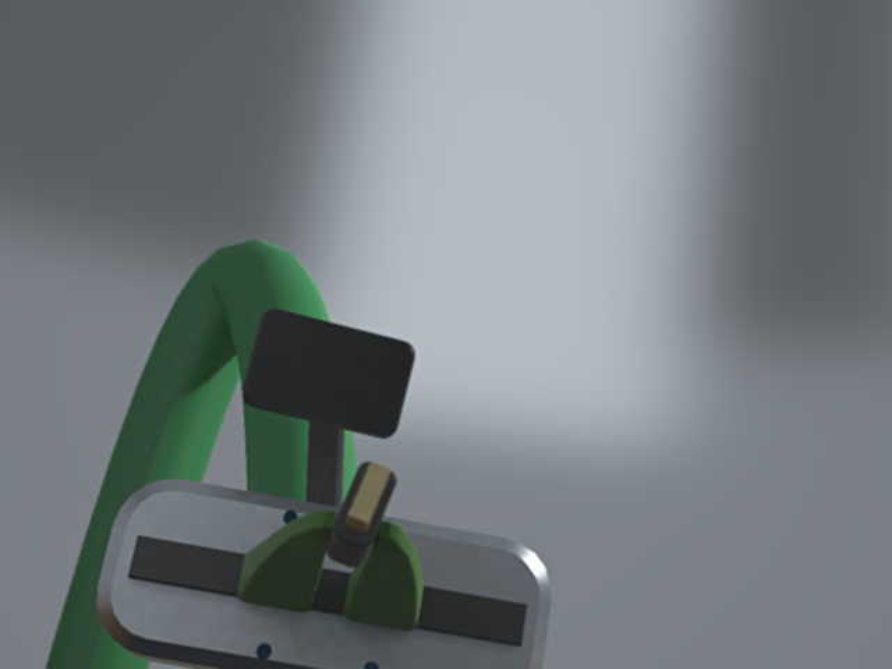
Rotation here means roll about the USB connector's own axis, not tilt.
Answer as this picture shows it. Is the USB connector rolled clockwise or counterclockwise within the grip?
clockwise

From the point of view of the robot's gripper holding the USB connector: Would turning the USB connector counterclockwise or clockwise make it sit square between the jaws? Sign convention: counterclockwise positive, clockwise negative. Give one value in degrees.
-12

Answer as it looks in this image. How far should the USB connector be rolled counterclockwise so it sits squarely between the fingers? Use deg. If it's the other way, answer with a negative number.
12

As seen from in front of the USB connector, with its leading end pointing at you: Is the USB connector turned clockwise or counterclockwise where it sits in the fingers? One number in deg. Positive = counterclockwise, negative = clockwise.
-12
